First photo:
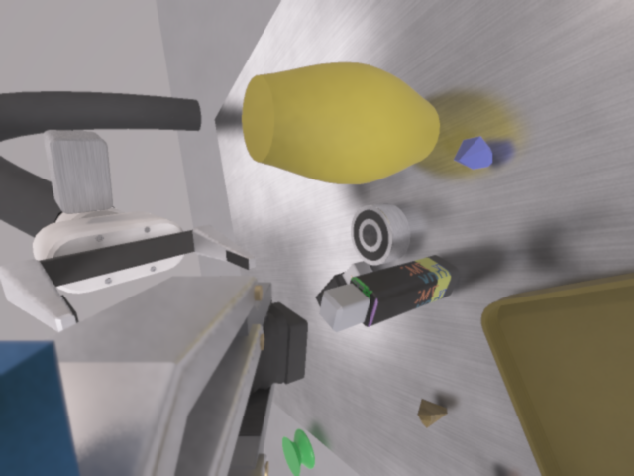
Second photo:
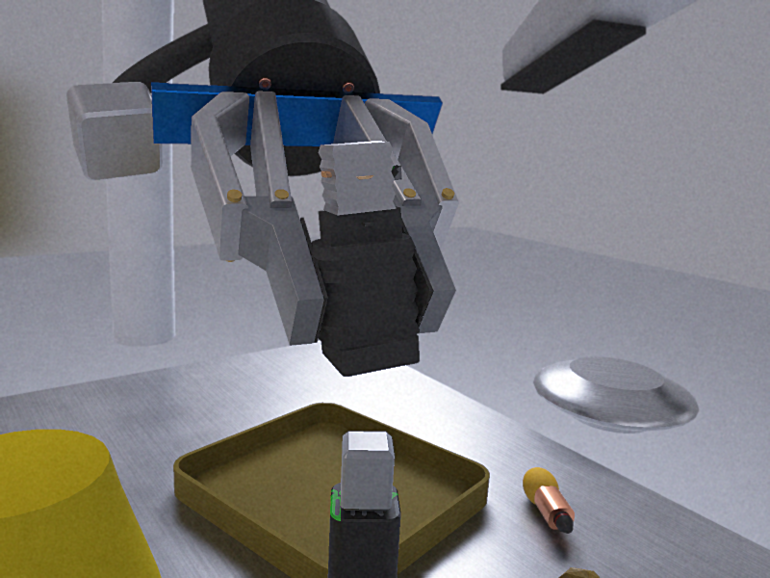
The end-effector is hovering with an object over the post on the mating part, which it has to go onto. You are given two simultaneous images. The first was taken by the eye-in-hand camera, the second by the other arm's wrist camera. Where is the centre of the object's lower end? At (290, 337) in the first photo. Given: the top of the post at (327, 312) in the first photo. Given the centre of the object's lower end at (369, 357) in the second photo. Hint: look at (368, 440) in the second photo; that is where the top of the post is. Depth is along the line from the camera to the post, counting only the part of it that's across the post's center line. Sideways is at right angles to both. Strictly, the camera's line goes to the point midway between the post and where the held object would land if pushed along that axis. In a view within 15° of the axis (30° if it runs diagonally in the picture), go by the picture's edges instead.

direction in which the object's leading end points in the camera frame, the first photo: [0.81, -0.03, 0.58]
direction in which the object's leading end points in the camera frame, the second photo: [0.06, 0.97, 0.25]
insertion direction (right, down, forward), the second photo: [-0.05, 0.97, 0.24]
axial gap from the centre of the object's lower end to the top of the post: 25.9 mm
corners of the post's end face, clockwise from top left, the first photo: (322, 295), (337, 310), (332, 330), (319, 314)
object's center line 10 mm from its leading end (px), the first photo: (270, 343)

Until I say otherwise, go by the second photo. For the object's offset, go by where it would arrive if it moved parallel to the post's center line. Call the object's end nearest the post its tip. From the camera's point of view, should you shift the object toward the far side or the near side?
The near side

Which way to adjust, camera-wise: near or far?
Near.

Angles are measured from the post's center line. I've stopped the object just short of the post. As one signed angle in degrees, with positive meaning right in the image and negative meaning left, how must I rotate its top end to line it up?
6.4°

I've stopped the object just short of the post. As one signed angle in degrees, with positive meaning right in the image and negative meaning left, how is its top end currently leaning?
-6.4°

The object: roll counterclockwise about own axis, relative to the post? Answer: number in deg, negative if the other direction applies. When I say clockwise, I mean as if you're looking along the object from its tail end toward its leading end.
17.6

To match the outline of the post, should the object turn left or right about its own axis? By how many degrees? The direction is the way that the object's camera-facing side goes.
left, 17.6°
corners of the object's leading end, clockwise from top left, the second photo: (320, 352), (391, 339), (421, 362), (343, 378)
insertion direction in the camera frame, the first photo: [0.83, -0.13, 0.54]
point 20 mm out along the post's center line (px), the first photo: (293, 323)
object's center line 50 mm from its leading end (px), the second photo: (358, 205)
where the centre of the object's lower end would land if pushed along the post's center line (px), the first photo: (336, 321)
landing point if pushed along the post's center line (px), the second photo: (366, 429)

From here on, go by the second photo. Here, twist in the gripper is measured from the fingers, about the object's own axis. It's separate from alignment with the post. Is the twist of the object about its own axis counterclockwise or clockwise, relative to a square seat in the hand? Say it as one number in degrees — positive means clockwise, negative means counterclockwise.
0.0
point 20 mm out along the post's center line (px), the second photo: (370, 383)
